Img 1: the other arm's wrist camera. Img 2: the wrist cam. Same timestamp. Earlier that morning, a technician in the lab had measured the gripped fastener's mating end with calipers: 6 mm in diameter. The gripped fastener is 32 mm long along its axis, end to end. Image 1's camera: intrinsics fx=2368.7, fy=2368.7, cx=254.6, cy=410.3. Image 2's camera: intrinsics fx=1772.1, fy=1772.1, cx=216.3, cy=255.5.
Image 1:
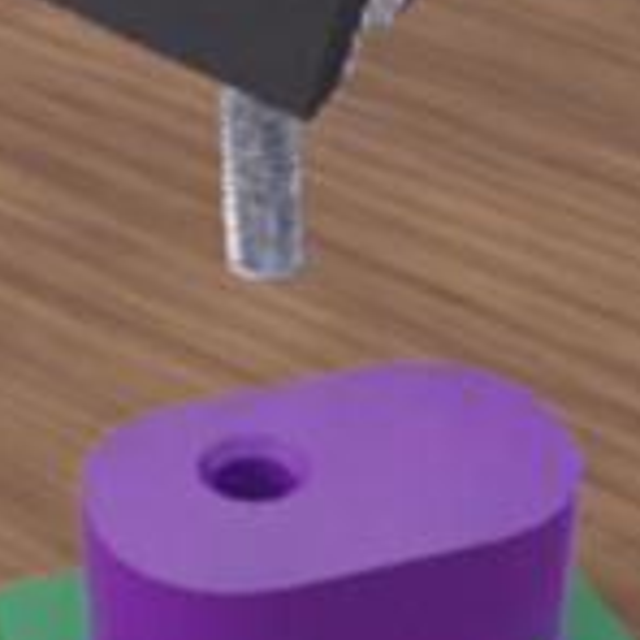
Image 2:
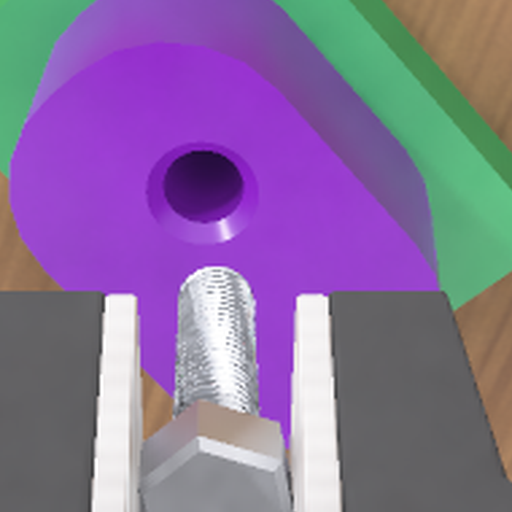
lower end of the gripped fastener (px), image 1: x=265, y=263
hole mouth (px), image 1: x=254, y=467
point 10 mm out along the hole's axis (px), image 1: x=255, y=370
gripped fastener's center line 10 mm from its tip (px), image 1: x=260, y=151
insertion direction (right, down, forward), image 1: [-0.01, 0.82, 0.57]
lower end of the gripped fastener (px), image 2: x=216, y=299
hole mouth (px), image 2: x=202, y=193
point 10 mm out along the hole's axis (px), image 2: x=195, y=245
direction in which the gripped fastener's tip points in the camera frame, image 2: [0.00, -0.39, 0.92]
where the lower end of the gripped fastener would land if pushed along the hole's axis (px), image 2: x=227, y=194
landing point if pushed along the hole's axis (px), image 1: x=262, y=453
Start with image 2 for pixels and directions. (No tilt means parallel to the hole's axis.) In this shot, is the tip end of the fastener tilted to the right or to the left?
It's tilted to the left.
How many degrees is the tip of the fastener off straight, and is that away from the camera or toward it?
5°, away from the camera
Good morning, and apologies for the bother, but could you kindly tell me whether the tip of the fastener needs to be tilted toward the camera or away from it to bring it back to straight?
Toward
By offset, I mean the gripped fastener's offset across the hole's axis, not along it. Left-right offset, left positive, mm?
-2.2 mm
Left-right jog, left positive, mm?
2.2 mm
